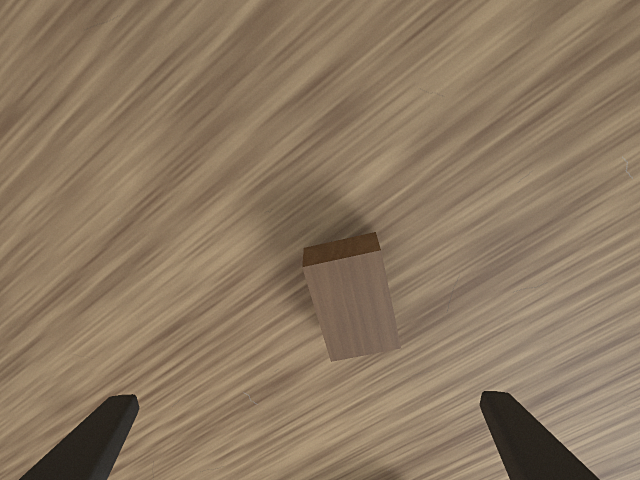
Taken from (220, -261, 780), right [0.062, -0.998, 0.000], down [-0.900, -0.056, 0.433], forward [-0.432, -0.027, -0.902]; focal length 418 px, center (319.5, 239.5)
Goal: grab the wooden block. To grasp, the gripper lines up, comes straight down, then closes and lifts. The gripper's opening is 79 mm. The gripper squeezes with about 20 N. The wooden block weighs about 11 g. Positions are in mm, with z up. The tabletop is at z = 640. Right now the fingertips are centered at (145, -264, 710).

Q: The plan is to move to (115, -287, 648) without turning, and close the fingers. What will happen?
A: It's held firmly, and lifts cleanly.
